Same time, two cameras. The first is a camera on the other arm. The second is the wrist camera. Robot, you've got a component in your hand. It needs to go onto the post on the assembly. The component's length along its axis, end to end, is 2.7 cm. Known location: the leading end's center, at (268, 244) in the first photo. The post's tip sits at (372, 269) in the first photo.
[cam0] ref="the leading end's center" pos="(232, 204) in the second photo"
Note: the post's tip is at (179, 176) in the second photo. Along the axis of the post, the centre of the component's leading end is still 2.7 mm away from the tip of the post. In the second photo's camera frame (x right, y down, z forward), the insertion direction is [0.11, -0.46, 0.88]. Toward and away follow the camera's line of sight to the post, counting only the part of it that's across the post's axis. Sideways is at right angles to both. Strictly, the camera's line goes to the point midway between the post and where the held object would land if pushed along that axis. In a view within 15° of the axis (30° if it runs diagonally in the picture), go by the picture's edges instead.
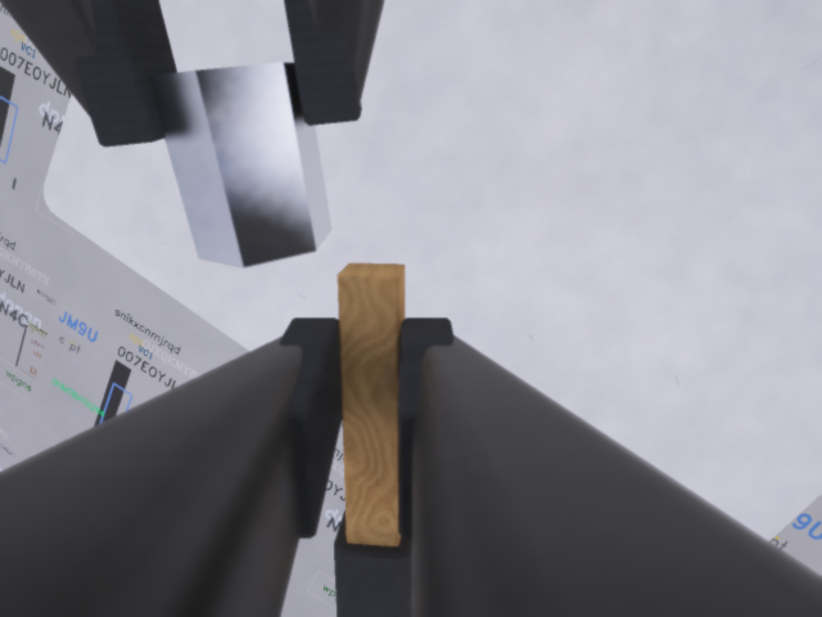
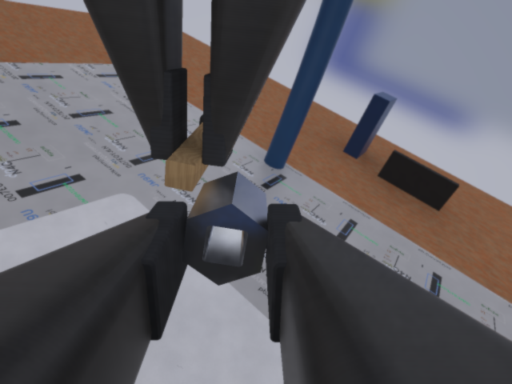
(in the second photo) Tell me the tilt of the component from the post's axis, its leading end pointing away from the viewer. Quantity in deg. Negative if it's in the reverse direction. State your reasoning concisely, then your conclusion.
If it were straight, the component would be seen about 31° from end-on
It's seen about 22° from end-on
Its back end leans 31 - 22 = 9° toward the viewer, so its leading end points away from the viewer
Answer: 9
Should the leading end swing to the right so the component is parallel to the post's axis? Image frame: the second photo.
yes
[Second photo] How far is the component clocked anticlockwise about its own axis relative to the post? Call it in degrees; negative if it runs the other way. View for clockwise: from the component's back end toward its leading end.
1
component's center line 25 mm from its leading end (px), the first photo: (233, 83)
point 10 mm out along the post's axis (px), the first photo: (371, 205)
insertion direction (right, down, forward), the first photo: [-0.01, 0.96, 0.29]
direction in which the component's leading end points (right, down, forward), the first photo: [0.09, 0.90, 0.42]
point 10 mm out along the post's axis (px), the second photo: (168, 190)
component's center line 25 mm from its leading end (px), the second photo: (225, 242)
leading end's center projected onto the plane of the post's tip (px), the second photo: (233, 200)
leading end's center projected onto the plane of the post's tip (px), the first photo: (269, 260)
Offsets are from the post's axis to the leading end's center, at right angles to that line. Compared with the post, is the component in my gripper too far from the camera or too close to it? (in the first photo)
It's too far from the camera.
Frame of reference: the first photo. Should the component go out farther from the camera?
No
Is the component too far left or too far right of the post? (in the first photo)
left
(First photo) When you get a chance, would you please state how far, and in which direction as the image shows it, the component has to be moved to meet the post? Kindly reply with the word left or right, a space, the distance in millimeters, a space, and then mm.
right 16.5 mm
